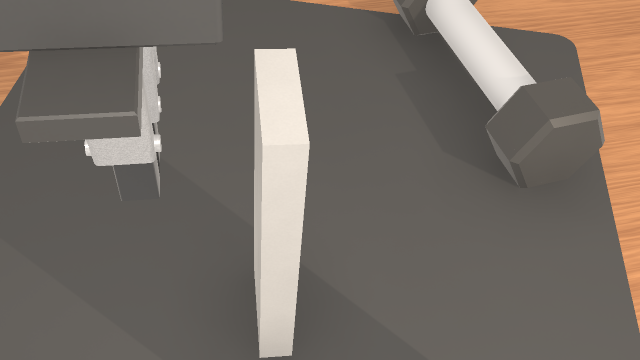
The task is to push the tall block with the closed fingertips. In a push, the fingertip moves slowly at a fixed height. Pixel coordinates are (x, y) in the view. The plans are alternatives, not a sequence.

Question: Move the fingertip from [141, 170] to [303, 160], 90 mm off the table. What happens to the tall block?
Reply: It starts to tip over.

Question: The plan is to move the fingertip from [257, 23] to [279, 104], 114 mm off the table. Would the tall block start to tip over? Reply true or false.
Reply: true
